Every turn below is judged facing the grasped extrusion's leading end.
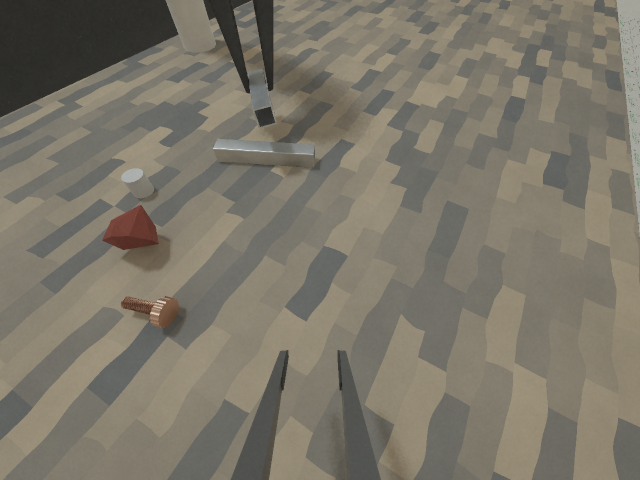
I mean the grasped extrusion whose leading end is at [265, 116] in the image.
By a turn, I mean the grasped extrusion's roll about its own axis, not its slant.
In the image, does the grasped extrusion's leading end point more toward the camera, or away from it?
toward
